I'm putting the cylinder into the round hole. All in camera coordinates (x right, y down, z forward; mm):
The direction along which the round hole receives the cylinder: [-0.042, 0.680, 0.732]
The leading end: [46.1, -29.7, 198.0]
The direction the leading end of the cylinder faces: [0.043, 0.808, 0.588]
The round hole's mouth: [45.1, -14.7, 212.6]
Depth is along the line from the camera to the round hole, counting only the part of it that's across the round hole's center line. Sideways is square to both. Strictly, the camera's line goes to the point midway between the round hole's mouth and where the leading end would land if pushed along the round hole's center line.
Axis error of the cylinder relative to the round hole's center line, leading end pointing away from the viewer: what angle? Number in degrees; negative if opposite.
-9

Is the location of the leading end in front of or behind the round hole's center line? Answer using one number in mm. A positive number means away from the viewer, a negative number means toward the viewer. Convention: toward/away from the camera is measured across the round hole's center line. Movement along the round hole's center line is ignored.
1.0

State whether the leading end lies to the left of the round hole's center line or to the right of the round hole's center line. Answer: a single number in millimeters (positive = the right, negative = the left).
-0.2

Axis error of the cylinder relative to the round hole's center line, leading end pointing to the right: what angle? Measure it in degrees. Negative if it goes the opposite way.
8
